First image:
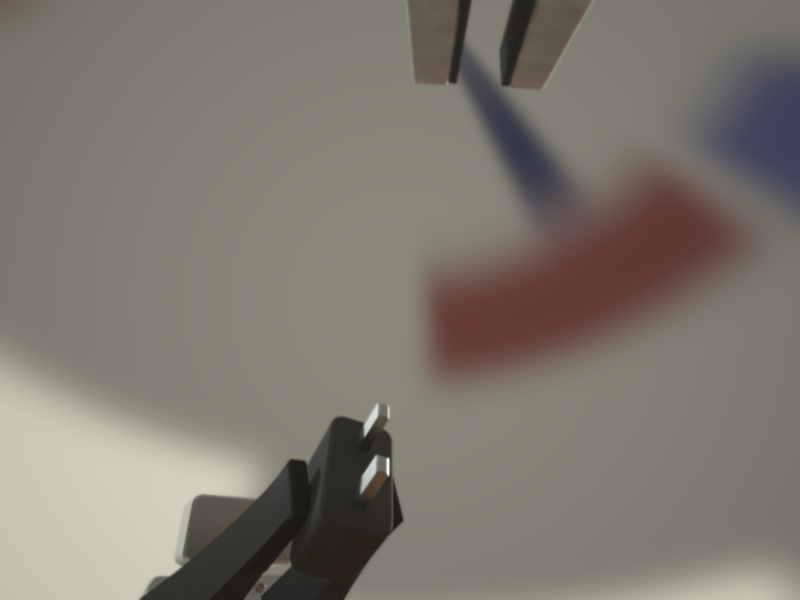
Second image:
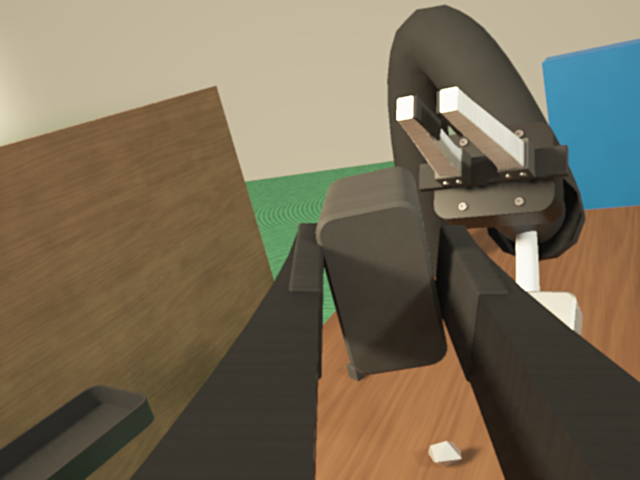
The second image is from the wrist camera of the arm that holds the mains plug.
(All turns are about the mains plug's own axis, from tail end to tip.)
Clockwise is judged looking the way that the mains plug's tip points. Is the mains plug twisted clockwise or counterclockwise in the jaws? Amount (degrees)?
Counterclockwise, 15 degrees

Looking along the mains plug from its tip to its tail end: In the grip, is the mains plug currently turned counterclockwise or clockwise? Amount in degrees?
Clockwise, 15 degrees

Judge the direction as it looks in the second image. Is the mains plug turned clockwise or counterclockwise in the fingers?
Counterclockwise
